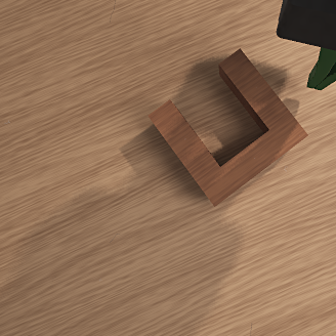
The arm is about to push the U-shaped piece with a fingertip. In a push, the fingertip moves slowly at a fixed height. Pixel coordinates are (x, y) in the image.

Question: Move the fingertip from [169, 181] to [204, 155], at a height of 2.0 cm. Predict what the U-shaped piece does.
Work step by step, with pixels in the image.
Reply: In the image, it goes mostly right.
The center of mass is at [232, 134].
The push's line passes through the center of mass.
Pushing right, through the center of mass, slides it with almost no turn.
Answer: It slides along with almost no turn.
